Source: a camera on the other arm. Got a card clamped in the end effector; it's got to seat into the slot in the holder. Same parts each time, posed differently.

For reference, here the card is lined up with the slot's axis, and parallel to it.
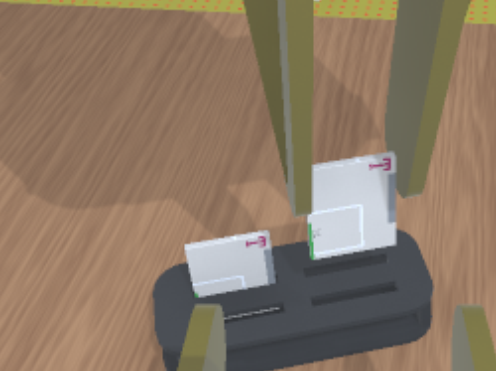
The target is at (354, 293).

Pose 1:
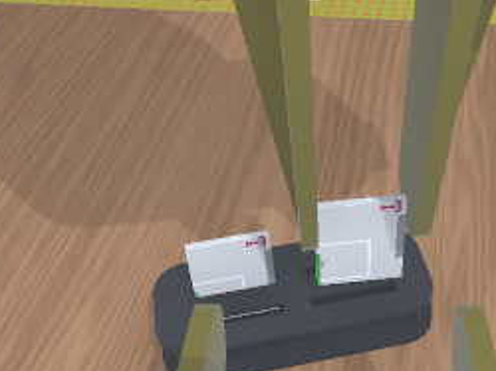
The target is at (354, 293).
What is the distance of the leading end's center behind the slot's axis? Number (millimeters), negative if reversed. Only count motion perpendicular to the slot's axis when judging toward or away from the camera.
-1.5

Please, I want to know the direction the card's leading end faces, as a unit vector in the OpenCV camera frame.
[0.01, 0.71, 0.70]

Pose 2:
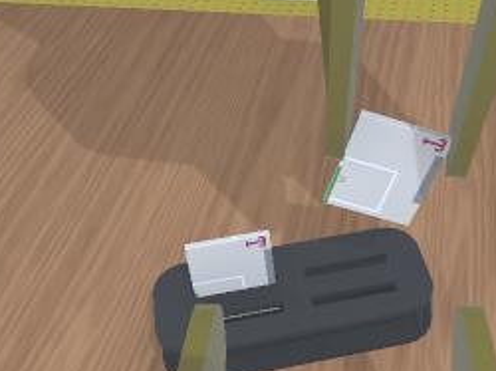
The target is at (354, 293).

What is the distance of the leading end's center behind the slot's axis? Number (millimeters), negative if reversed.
+1.0

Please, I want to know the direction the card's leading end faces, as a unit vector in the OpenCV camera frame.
[-0.29, 0.69, 0.66]

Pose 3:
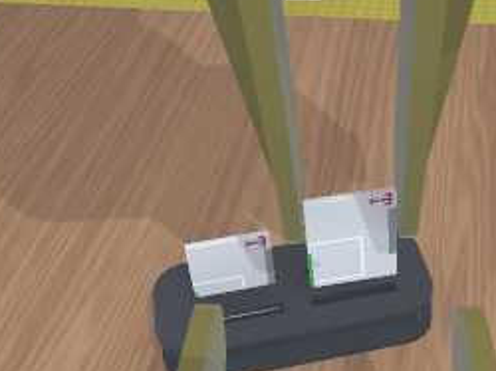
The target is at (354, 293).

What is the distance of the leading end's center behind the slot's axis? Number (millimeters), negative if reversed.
-5.1

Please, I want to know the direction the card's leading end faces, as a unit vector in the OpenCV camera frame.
[0.05, 0.74, 0.67]

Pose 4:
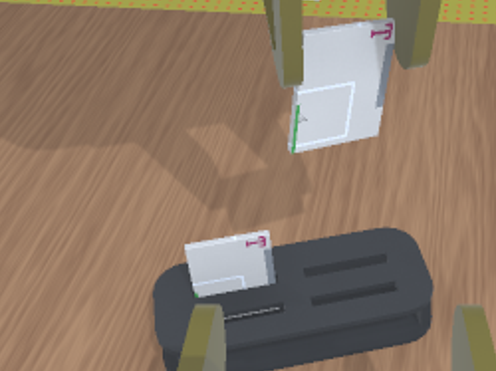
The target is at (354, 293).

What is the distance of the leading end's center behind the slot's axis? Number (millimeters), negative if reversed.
-3.4

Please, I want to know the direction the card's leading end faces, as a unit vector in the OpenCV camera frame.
[-0.12, 0.79, 0.60]

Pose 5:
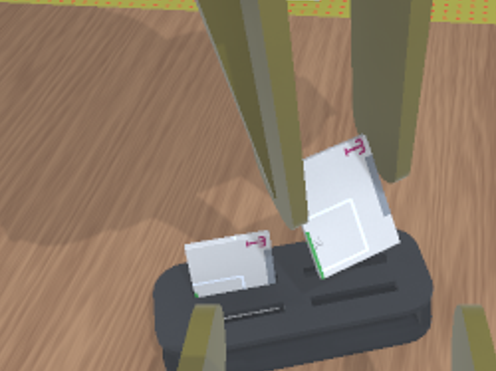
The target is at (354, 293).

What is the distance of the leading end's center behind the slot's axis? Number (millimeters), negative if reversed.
-7.1

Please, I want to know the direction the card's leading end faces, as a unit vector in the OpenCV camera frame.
[0.30, 0.91, 0.29]

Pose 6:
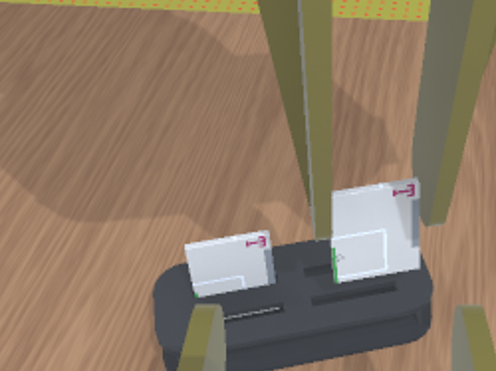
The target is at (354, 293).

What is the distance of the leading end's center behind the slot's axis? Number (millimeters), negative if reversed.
-3.8

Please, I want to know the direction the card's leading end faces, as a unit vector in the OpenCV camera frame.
[0.06, 0.76, 0.64]

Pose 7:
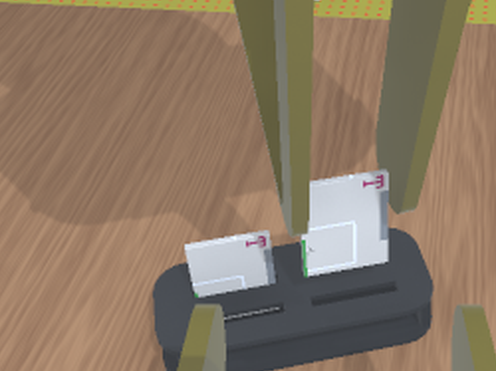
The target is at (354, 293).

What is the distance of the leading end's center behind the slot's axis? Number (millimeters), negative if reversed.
-1.0

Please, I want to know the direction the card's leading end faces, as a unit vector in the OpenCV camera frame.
[0.03, 0.79, 0.62]
